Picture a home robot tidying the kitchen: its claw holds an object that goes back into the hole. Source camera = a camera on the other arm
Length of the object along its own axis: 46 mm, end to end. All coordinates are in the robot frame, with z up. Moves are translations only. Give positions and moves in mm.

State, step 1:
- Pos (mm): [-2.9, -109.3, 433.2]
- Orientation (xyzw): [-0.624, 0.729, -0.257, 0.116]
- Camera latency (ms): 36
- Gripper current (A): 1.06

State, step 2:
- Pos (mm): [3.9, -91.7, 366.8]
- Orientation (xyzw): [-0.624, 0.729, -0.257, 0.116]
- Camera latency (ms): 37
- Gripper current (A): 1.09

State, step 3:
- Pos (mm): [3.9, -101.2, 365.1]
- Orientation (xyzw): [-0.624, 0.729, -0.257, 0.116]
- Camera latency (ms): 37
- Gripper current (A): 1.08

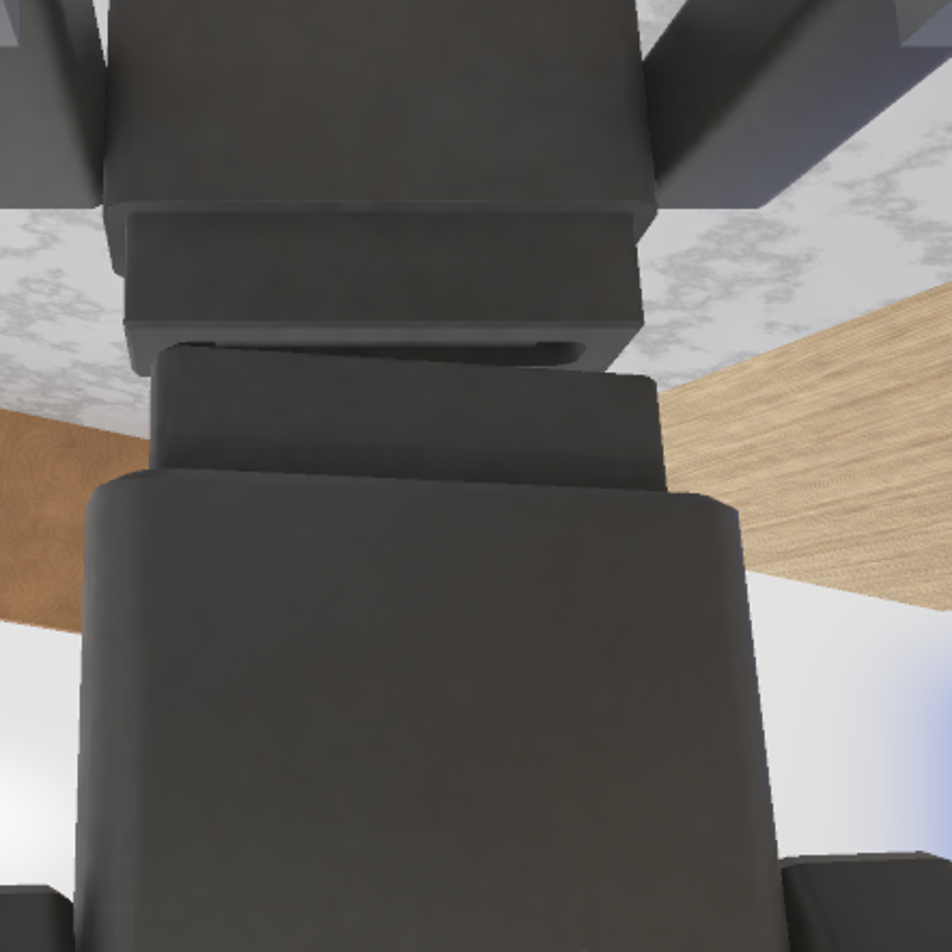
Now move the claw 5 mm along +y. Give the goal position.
[3.9, -96.2, 365.1]
